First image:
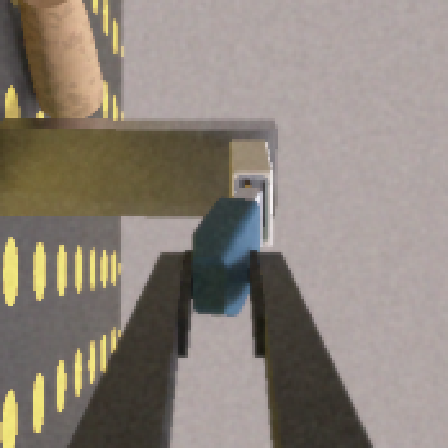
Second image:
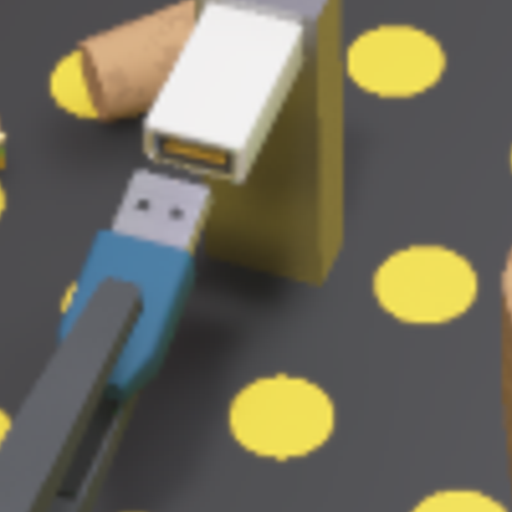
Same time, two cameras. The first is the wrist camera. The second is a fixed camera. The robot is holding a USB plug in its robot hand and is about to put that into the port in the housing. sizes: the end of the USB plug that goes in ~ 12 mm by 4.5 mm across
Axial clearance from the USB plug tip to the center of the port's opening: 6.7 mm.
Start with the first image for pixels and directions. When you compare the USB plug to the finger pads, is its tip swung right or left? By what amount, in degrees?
Right, 12°
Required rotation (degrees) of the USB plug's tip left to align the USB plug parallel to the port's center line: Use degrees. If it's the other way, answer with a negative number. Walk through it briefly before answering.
Tip at (250, 217)
30 mm back along its center line: (216, 273)
If it were straight, that would be at (255, 272)
The difference has a component of 38.6 px left
At about 6.05 px/mm, that's 38.6 / 6.05 = 6.4 mm
Its back end leans asin(6.4 / 30) = 12° that way, so its tip points right
=> 12
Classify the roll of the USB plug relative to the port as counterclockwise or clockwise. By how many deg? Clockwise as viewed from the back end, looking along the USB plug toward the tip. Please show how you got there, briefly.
Across its tip, its midline runs from (239, 216) to (261, 218)
Matched to the port, that would run from (239, 216) to (261, 218)
So it's rolled about 0°
=> 0°
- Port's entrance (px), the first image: (251, 210)
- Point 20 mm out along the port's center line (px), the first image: (254, 242)
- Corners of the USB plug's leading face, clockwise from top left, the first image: (239, 186), (262, 188), (261, 246), (238, 245)
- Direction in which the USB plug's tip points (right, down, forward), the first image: [0.18, -0.33, 0.93]
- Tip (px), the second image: (174, 185)
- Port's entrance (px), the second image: (193, 153)
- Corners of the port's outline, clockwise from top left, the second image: (153, 132), (232, 152), (233, 175), (155, 155)
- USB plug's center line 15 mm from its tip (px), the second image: (141, 268)
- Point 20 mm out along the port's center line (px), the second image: (146, 246)
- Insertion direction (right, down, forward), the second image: [0.36, -0.69, 0.62]
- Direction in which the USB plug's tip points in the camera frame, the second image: [0.33, -0.82, 0.46]
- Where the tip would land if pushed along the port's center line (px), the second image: (189, 155)
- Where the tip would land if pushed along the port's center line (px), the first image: (249, 207)
